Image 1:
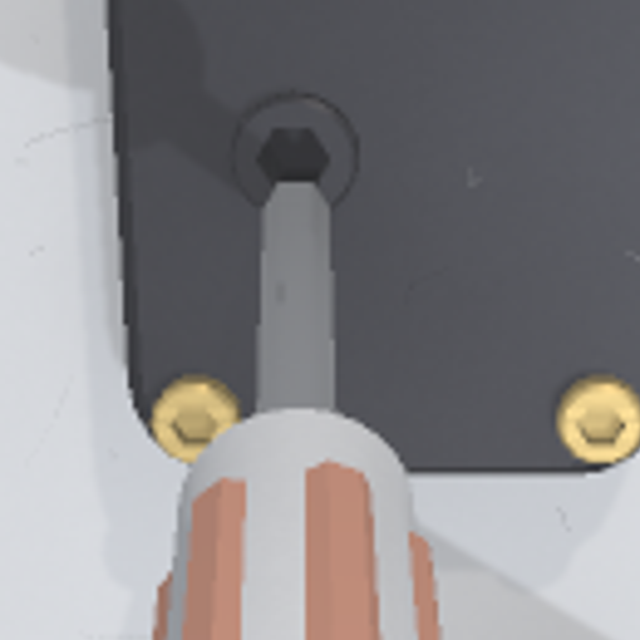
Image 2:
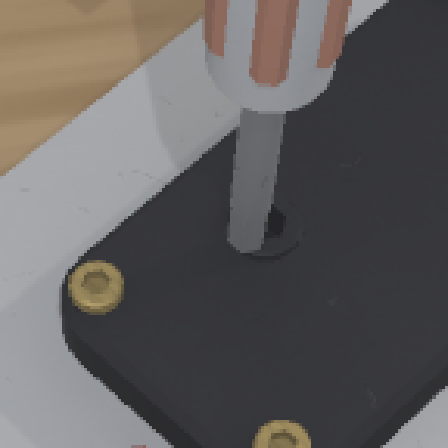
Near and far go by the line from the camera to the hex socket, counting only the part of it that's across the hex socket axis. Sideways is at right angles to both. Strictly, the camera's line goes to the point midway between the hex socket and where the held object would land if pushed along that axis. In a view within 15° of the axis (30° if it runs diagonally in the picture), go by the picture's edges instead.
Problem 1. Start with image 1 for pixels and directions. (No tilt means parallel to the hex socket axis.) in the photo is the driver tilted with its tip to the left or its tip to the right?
left
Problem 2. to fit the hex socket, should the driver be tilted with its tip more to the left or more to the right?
right
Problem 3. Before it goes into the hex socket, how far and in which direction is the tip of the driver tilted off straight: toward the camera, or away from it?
2° toward the camera
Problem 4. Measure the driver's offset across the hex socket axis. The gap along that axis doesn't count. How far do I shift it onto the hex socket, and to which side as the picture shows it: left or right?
1 mm to the left
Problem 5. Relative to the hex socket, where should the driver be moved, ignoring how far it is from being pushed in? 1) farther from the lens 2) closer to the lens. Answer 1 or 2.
2
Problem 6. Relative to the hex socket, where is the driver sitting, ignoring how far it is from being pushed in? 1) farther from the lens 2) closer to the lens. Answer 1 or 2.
1
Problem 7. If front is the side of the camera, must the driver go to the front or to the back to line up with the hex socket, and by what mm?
To the front, 3 mm.
